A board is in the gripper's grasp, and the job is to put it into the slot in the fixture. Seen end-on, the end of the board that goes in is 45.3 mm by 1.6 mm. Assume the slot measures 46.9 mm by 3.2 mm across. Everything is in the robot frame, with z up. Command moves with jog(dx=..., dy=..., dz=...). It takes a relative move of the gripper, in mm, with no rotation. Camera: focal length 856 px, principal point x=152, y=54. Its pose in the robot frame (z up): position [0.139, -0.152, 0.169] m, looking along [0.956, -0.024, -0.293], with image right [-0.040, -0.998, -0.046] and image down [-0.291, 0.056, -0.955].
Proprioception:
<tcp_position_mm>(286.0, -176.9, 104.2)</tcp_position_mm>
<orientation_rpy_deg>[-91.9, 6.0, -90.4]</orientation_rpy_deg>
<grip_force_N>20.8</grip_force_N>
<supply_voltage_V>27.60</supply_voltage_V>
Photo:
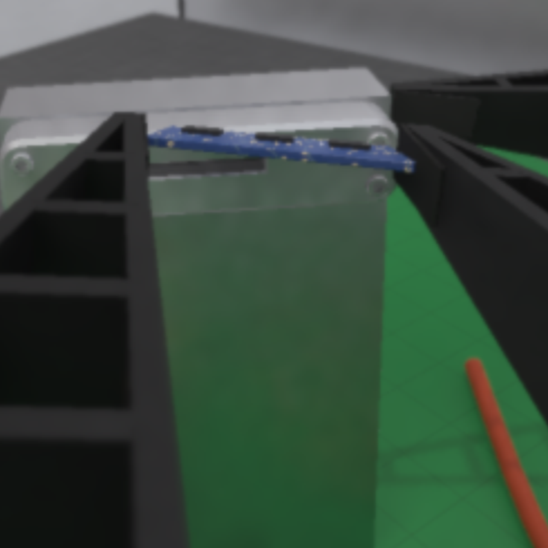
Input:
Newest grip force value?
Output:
20.8 N
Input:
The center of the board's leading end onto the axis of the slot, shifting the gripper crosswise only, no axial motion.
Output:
jog(dx=0.0, dy=25.4, dz=-8.0)
